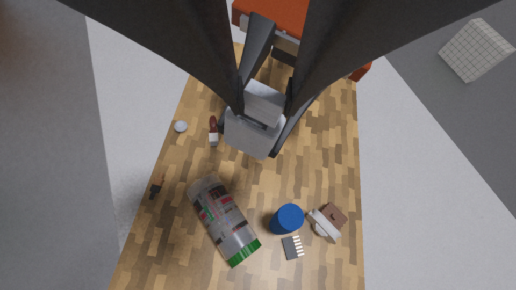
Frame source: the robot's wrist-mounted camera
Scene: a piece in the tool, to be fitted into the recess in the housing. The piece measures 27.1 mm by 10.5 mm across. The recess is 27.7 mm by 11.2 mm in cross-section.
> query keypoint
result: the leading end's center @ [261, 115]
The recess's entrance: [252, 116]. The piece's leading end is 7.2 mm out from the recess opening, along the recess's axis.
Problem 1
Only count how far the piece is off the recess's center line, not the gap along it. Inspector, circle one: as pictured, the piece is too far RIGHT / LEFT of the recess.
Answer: Right
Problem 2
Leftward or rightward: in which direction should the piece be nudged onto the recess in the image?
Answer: Leftward
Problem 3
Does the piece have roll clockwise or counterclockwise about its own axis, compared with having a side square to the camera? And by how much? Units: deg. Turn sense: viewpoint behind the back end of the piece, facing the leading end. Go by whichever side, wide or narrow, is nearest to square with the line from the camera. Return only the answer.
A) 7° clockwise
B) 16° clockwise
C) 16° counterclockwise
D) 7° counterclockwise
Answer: B
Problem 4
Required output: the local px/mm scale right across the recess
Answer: 1.3
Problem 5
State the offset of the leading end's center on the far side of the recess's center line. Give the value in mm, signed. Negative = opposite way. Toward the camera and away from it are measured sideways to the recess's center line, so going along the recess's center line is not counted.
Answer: -1.1
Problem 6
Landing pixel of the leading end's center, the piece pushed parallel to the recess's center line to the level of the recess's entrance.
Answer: [259, 120]
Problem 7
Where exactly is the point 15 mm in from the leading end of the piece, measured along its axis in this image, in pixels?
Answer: [263, 104]
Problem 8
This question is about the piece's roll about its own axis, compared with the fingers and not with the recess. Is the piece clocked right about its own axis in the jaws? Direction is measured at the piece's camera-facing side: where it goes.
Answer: no
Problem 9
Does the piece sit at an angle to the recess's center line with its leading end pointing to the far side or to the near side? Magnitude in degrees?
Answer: 2° to the far side
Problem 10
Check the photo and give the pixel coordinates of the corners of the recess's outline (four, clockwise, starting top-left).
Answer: [239, 104], [271, 119], [265, 130], [233, 114]
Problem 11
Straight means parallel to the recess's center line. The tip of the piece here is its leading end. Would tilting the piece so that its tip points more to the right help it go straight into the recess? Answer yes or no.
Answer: no
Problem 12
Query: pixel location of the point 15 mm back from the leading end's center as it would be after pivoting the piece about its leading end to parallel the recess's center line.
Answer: [265, 104]
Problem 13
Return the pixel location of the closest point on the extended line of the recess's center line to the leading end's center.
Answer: [253, 112]
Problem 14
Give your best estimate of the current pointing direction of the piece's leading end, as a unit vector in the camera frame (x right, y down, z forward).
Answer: [-0.10, 0.39, 0.92]
